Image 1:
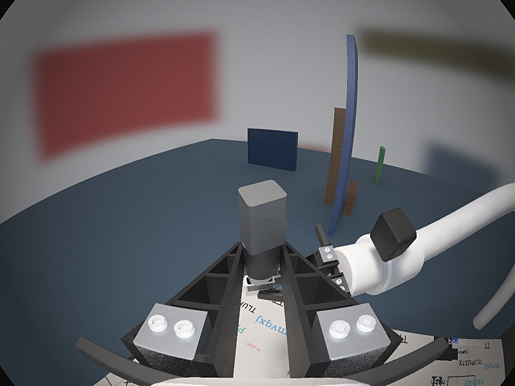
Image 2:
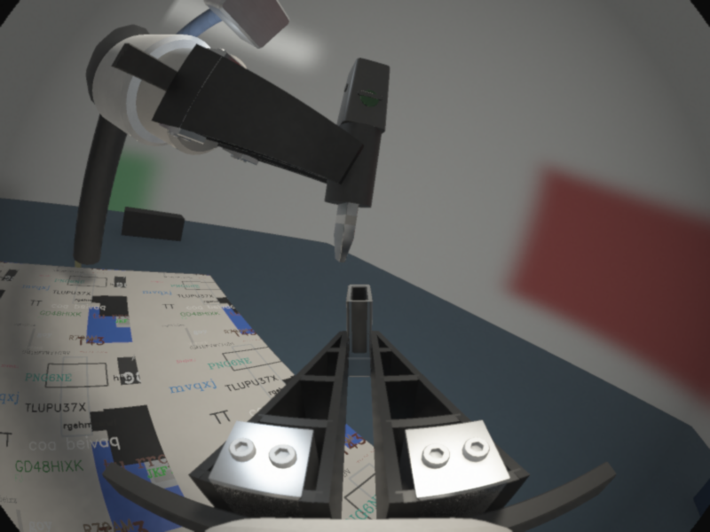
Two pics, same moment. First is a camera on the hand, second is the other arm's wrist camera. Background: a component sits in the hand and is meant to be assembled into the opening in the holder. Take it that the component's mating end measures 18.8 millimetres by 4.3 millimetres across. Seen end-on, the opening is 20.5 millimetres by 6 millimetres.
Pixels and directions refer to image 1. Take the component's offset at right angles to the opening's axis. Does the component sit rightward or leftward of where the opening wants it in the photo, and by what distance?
Rightward, 2 mm
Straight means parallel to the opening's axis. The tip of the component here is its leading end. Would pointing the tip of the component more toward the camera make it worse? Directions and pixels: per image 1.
Yes
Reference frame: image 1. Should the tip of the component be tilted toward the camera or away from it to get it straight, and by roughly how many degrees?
Away from the camera, 8°
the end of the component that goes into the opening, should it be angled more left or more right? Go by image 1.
left
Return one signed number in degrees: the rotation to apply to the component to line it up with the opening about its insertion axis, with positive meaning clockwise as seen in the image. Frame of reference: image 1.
15
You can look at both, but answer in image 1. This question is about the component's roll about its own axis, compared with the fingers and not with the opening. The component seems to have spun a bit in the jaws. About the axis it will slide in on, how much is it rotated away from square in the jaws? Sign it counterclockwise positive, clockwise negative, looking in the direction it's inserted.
25°
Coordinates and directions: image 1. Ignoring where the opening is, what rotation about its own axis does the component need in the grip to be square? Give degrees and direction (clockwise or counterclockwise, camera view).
25° clockwise
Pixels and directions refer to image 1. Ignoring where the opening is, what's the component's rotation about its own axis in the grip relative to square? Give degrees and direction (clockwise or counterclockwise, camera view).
25° counterclockwise
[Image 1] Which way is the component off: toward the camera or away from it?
Toward the camera, 7 mm.
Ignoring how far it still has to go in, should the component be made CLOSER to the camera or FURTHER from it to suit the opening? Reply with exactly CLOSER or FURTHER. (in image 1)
FURTHER
